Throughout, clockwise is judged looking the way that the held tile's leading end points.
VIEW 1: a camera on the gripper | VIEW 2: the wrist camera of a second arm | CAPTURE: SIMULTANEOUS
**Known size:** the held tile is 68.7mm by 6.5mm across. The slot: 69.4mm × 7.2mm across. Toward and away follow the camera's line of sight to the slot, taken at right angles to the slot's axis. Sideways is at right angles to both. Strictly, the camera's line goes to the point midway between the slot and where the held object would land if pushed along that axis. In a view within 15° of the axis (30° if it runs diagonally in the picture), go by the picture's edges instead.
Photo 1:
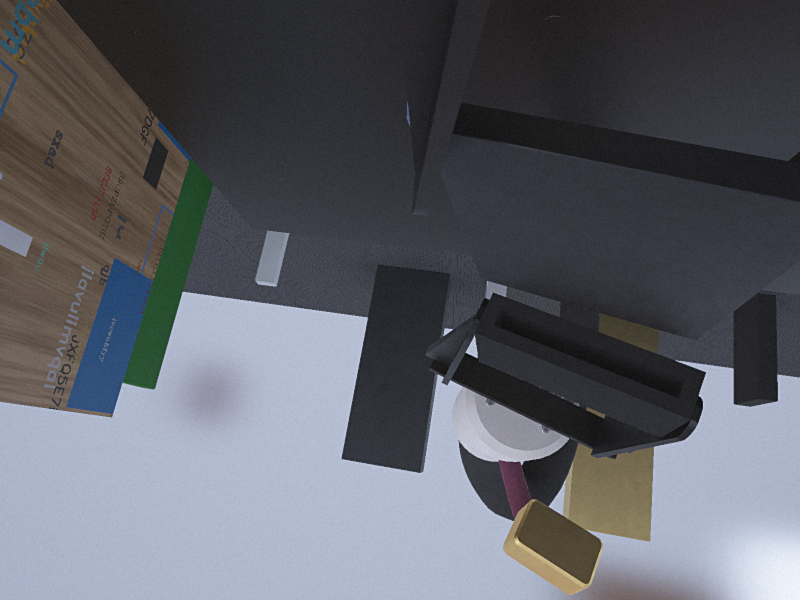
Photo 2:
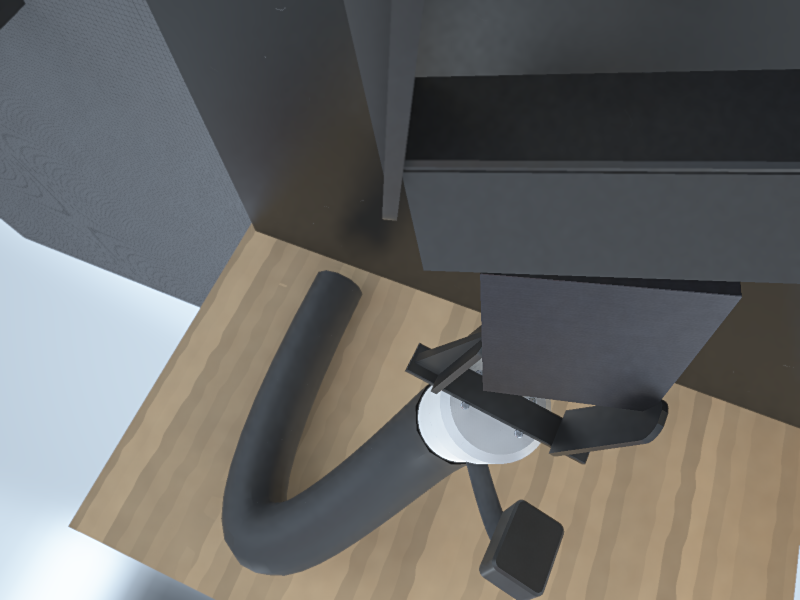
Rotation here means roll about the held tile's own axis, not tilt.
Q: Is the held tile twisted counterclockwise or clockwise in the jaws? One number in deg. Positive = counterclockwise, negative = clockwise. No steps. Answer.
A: -15
